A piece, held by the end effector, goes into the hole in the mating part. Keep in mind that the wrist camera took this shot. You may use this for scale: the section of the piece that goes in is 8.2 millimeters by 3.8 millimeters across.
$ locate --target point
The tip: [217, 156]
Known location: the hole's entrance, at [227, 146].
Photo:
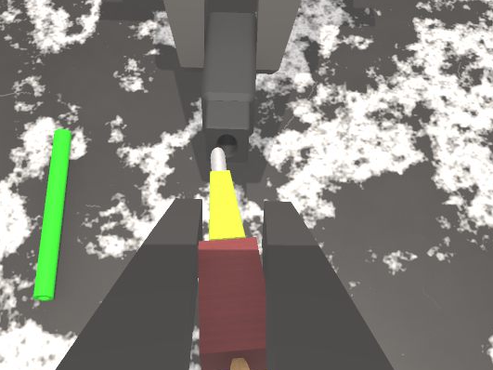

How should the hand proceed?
Swing the piece's rear end 7 degrees left, pivoting on its tip. Move the piece 2.3 mm right and 2.2 mm closer to the camera. Then push it straight in.
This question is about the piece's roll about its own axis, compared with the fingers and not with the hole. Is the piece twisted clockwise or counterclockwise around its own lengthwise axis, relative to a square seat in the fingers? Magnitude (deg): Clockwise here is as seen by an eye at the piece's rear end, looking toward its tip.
0 degrees
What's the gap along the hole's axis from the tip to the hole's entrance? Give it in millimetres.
1.8 mm
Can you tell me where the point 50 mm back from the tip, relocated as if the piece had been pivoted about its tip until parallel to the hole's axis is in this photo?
[208, 347]
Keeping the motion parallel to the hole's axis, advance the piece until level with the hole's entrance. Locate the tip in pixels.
[217, 150]
